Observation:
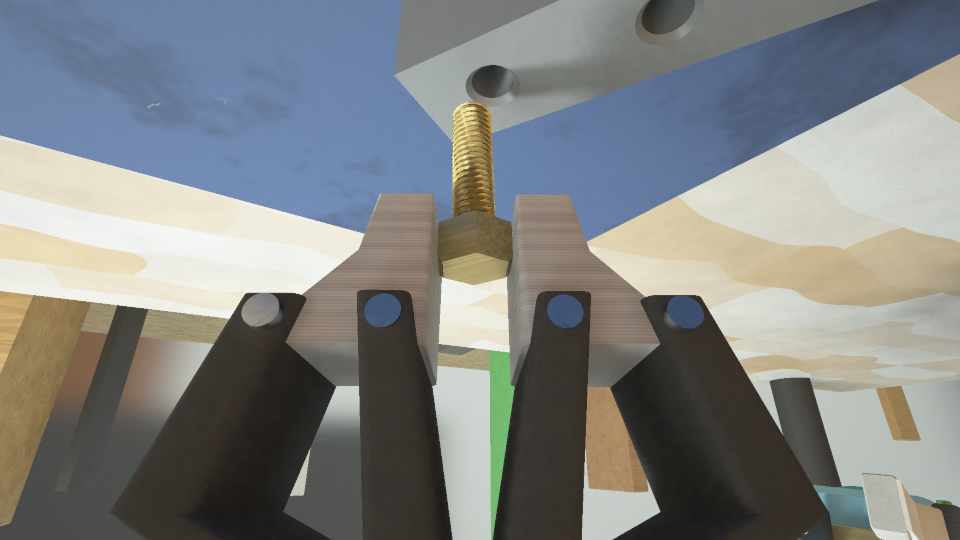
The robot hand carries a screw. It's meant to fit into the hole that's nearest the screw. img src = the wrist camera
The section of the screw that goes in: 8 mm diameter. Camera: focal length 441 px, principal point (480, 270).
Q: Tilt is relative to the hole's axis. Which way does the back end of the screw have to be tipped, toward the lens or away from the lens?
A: Away from the lens
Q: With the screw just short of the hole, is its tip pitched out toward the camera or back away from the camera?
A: Back away from the camera
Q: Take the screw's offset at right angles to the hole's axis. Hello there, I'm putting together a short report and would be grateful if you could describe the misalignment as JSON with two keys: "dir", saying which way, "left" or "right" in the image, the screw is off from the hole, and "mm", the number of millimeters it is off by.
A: {"dir": "left", "mm": 4.4}
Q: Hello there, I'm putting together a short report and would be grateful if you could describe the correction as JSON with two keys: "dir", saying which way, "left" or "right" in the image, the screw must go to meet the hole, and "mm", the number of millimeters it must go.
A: {"dir": "right", "mm": 4.4}
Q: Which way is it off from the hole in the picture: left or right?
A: Left
